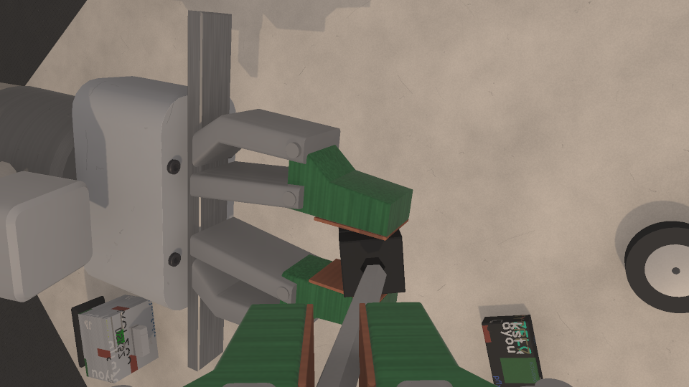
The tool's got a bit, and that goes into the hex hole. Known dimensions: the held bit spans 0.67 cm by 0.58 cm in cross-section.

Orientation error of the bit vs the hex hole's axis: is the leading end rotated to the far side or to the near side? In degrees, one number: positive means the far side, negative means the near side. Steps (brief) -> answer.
Leading end at (374, 274)
50 mm back along its center line: (344, 361)
If it were straight, that would be at (395, 381)
The difference has a component of 26.2 px to the near side
At about 4.98 px/mm, that's 26.2 / 4.98 = 5.3 mm
Its rear end leans asin(5.3 / 50) = 6° that way, so its leading end points to the far side
Answer: 6

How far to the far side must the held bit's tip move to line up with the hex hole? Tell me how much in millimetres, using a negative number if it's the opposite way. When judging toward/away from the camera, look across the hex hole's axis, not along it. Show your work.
Leading end at (374, 274), hex hole at (372, 267)
Gap along the axis ≈ 9.1 mm
Pushed straight in, it lands at (372, 262)
Its miss has a component of 5.2 px to the near side
Scale that way ≈ 3.23 px/mm
Offset = 5.2 / 3.23 = 1.6 mm
Answer: 1.6

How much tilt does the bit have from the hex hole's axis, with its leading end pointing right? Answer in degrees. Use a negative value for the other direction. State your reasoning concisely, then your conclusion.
Leading end at (374, 274)
50 mm back along its center line: (344, 361)
If it were straight, that would be at (395, 381)
The difference has a component of 46.2 px left
At about 5.58 px/mm, that's 46.2 / 5.58 = 8.3 mm
Its rear end leans asin(8.3 / 50) = 10° that way, so its leading end points right
Answer: 10

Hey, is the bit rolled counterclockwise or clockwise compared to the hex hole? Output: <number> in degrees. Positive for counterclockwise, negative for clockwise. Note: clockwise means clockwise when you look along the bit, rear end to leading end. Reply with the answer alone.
2

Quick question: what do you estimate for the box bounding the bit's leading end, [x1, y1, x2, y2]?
[364, 265, 384, 283]

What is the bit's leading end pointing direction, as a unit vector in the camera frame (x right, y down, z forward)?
[0.16, -0.16, 0.97]
